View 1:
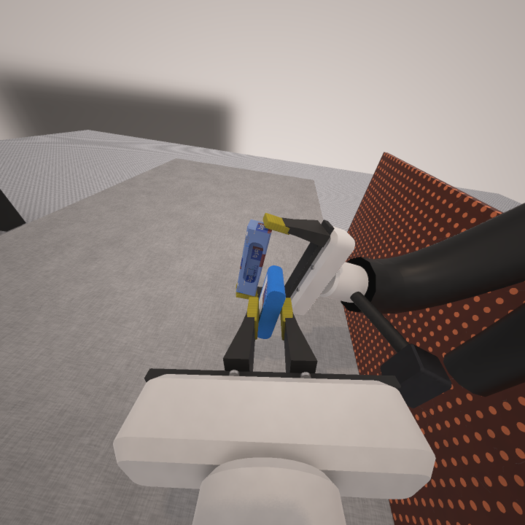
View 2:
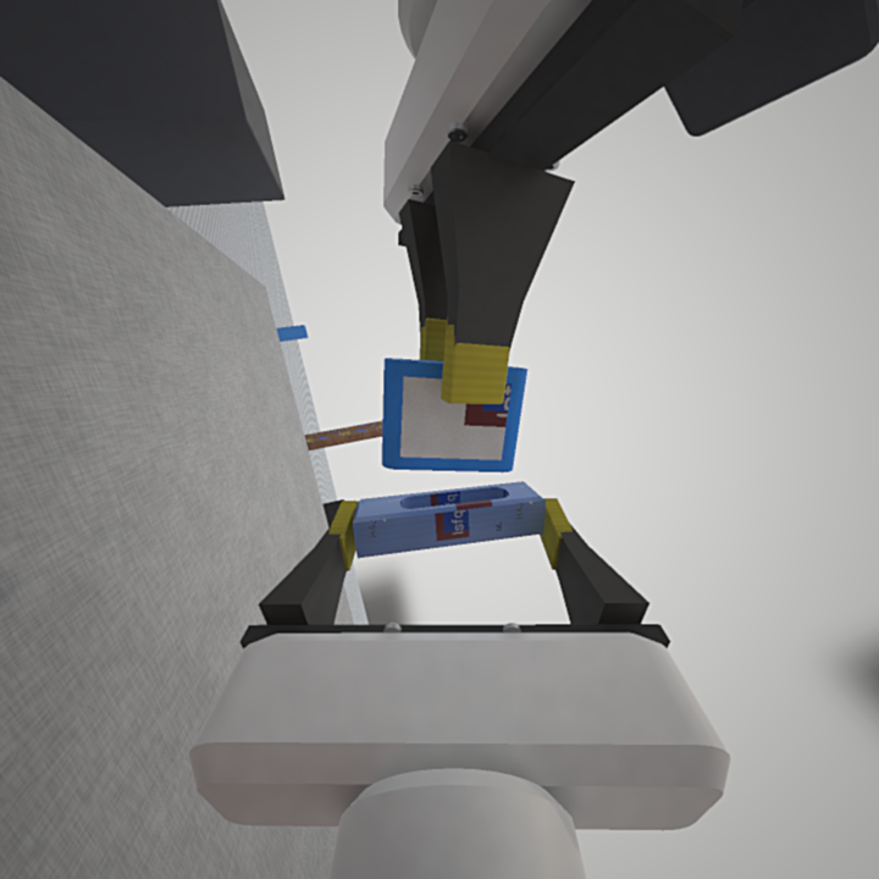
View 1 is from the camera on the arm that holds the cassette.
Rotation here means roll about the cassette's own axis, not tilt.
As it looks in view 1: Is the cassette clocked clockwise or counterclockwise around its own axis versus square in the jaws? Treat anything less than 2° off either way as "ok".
Clockwise

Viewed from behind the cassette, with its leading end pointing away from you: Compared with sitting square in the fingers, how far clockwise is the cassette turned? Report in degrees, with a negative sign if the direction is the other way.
14.2

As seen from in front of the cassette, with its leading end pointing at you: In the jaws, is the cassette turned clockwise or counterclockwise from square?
Counterclockwise

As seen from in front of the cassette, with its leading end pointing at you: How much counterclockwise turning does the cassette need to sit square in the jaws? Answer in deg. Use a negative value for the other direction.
-14.2
